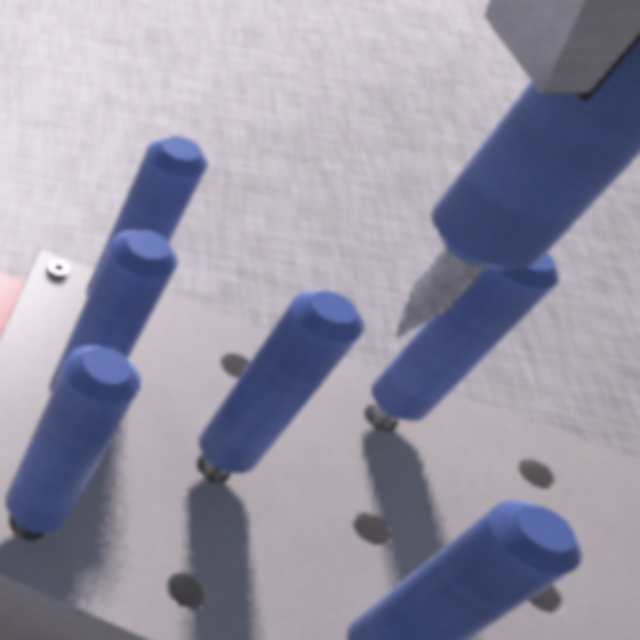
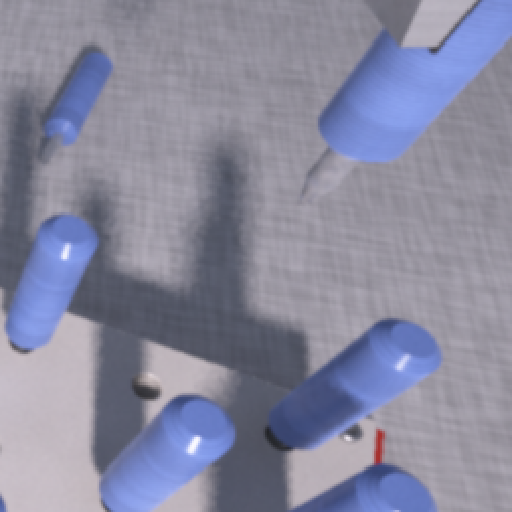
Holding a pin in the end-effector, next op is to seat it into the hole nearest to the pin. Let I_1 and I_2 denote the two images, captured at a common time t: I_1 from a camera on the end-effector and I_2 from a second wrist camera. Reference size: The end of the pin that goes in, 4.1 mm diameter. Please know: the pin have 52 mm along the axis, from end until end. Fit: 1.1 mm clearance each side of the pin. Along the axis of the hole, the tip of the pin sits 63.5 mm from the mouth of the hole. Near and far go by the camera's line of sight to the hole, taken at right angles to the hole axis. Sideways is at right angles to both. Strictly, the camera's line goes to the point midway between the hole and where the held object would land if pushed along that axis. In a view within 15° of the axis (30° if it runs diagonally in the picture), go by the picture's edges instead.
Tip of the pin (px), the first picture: (398, 335)
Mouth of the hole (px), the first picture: (186, 591)
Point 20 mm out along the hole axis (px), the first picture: (239, 530)
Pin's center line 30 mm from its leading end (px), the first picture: (591, 108)
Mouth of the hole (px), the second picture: (146, 386)
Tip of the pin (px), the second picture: (299, 206)
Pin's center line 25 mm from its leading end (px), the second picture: (407, 75)
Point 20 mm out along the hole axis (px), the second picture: (181, 343)
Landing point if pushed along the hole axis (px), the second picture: (150, 386)
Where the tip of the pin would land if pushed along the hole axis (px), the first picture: (181, 590)
